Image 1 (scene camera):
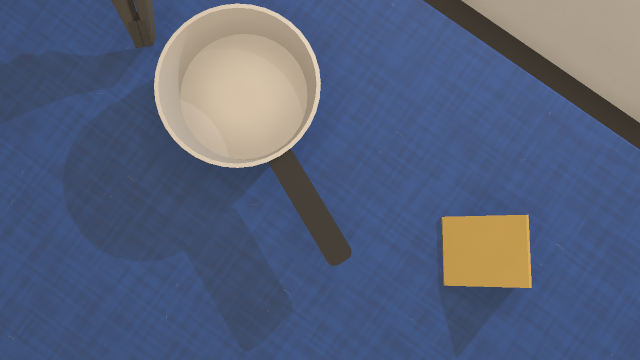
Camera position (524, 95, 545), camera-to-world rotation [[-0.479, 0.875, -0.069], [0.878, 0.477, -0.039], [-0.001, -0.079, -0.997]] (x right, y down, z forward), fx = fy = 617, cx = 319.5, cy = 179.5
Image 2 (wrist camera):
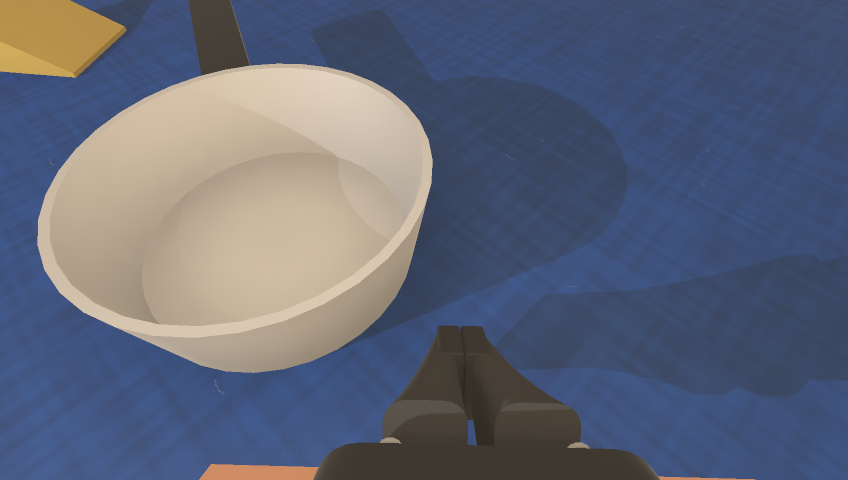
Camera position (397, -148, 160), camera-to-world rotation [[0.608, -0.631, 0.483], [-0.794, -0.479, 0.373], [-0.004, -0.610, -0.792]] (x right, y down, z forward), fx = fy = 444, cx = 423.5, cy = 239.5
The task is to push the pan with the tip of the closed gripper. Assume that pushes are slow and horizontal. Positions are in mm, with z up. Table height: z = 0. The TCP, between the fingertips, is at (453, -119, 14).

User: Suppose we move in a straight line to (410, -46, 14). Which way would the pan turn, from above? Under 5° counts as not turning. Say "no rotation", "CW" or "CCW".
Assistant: CW

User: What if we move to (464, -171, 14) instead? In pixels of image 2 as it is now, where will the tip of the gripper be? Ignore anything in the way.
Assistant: (614, 423)

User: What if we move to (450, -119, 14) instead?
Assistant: (453, 362)
